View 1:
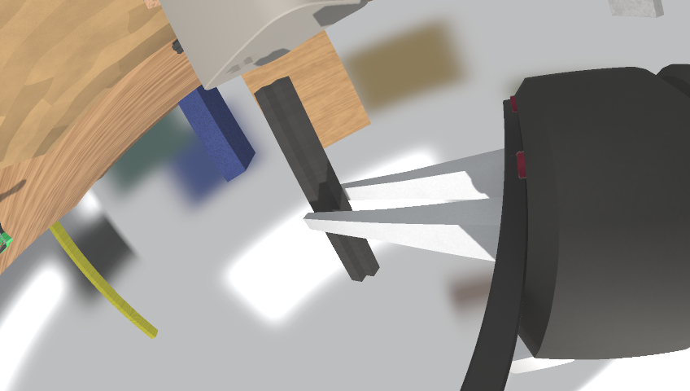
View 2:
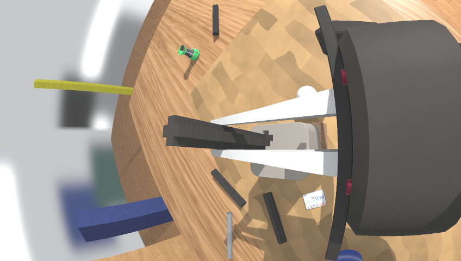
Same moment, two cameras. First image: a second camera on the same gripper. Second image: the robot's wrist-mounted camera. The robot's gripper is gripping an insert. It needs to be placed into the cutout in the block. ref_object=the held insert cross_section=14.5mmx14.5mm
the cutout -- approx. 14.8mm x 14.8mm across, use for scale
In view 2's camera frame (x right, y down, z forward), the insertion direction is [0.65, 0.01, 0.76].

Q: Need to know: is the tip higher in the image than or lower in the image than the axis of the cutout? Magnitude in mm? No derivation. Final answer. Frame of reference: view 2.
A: 4.1 mm lower

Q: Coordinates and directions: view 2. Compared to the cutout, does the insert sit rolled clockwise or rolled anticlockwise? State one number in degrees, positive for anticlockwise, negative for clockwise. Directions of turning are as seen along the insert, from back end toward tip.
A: 0

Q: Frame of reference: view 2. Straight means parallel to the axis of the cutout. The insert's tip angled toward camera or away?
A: away

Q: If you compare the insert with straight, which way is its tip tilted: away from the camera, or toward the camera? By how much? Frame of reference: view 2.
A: Away from the camera, 2 degrees

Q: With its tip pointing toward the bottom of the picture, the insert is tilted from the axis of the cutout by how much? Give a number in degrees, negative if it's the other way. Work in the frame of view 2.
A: 6

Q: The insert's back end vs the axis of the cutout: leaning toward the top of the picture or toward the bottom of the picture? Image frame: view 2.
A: up

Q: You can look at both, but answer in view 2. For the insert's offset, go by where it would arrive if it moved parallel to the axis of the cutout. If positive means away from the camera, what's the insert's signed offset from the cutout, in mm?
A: -3.6 mm
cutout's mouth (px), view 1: (243, 63)
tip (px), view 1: (272, 85)
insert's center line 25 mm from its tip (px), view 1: (300, 142)
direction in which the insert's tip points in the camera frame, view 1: [-0.40, -0.85, -0.34]
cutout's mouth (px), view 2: (266, 138)
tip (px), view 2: (262, 142)
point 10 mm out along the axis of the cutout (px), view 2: (260, 138)
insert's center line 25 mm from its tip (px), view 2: (247, 141)
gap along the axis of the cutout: 13.2 mm
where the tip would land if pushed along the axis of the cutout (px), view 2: (269, 142)
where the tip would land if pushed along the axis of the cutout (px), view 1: (256, 56)
